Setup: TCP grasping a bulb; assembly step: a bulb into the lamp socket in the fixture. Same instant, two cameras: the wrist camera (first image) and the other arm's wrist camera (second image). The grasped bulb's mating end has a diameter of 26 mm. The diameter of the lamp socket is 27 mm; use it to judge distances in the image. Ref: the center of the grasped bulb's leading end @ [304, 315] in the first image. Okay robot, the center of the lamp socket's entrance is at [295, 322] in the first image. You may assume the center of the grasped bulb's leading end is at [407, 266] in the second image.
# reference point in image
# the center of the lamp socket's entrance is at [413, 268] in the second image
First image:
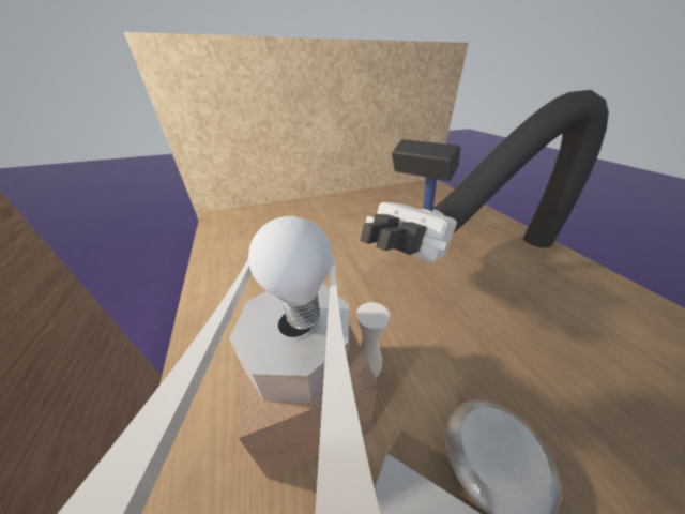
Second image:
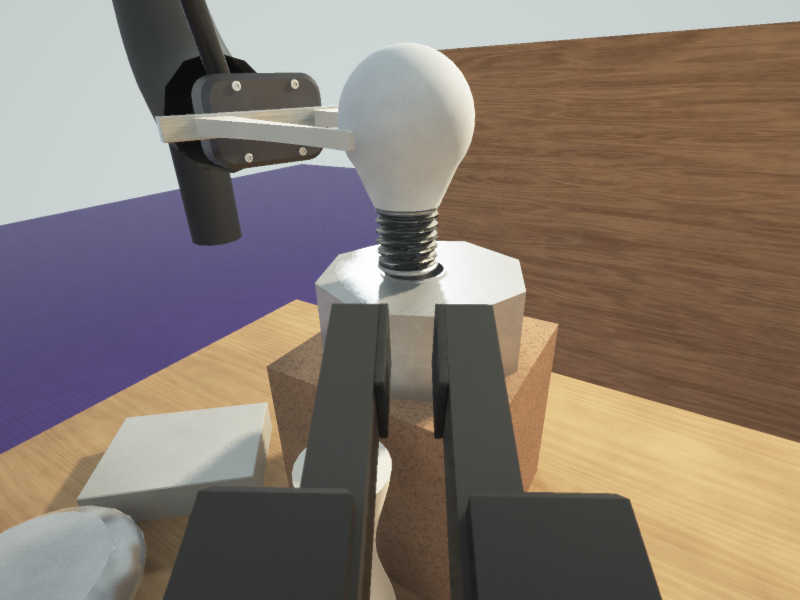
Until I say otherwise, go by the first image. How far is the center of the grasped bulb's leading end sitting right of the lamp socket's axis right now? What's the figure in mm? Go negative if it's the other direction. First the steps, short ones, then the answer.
Lower end at [304, 315], lamp socket at [295, 322]
Gap along the axis ≈ 3.4 mm
Pushed straight in, it lands at [304, 318]
Its miss has a component of 9.3 px right
Scale that way ≈ 1.33 px/mm
Offset = 9.3 / 1.33 = 7.0 mm
=> 7.0

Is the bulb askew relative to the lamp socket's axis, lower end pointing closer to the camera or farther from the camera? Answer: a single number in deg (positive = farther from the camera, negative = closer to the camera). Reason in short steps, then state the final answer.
Lower end at [304, 315]
50 mm back along its center line: [293, 265]
If it were straight, that would be at [296, 264]
The difference has a component of 0.6 px closer to the camera
At about 0.95 px/mm, that's 0.6 / 0.95 = 0.6 mm
Its tail end leans asin(0.6 / 50) = 1° that way, so its lower end points farther from the camera
=> 1

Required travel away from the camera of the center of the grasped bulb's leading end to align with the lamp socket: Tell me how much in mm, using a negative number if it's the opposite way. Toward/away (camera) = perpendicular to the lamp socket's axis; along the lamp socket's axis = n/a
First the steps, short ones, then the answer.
The first image: lower end at [304, 315], lamp socket at [295, 322]
The second image: lower end at [407, 266], lamp socket at [413, 268]
Let g be the gap along the axis, d the offset away from the first image's camera, and s the offset to the right in the first image
s ≈ 6.9 mm
In the first image it looks 3.5 mm out along the axis: 0.64 g + 0.77 d - 0.02 s = 3.5
In the second image it looks 0.7 mm out along the axis: 0.93 g - 0.21 d - 0.3 s = 0.7
Solving: g = 3.4 mm, d = 1.9 mm
=> -1.9
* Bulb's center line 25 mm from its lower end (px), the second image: [406, 207]
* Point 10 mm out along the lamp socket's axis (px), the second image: [412, 246]
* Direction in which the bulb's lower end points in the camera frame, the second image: [0.02, 0.91, 0.40]
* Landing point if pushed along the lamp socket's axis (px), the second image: [407, 274]

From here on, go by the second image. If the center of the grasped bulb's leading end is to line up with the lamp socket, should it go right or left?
Right
